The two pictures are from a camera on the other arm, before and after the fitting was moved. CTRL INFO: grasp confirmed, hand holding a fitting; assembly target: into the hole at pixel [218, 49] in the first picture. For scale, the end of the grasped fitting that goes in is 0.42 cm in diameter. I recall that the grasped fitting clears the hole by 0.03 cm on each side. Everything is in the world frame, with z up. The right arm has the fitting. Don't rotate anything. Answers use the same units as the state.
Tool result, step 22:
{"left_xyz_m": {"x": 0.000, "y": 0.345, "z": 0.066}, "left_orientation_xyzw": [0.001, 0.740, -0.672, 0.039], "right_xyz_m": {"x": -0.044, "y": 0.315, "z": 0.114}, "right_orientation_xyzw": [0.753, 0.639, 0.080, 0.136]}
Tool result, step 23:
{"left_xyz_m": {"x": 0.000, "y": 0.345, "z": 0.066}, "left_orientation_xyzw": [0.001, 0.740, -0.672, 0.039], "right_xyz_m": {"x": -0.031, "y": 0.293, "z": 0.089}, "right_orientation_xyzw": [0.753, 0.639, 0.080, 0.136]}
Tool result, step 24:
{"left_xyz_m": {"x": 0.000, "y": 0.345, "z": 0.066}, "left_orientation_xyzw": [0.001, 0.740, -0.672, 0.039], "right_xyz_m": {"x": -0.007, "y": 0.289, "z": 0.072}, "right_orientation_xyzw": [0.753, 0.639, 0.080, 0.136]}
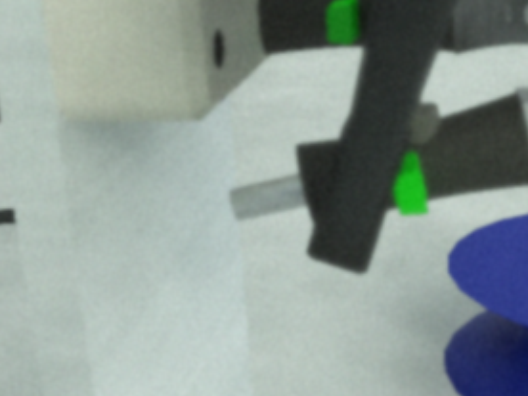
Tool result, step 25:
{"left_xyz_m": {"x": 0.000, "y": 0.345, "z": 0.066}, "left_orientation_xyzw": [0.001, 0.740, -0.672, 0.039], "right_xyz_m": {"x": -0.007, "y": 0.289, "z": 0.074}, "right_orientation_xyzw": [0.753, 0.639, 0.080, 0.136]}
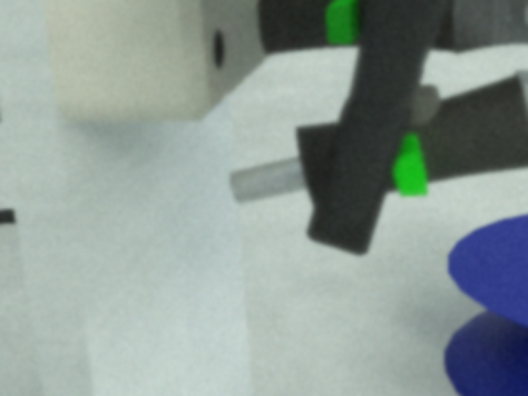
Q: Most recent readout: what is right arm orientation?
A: [0.753, 0.639, 0.080, 0.136]
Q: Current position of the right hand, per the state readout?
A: {"x": -0.007, "y": 0.289, "z": 0.074}
